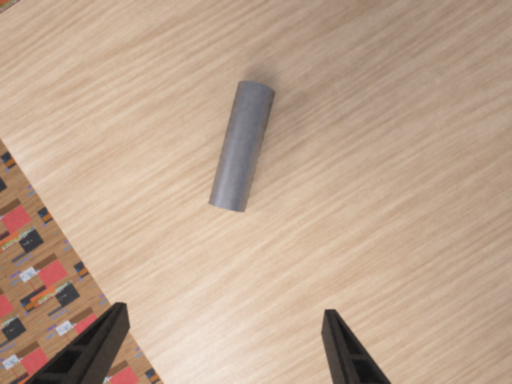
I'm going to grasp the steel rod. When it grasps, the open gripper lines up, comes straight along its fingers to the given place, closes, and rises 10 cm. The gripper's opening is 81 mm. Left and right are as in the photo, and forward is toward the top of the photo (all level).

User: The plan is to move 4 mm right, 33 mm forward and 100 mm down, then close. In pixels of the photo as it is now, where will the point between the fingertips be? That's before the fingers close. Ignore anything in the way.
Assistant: (244, 213)

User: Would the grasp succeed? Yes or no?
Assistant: No

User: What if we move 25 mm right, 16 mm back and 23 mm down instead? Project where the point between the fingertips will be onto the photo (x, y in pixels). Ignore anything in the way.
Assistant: (281, 329)

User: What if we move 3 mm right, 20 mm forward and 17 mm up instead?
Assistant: (228, 285)
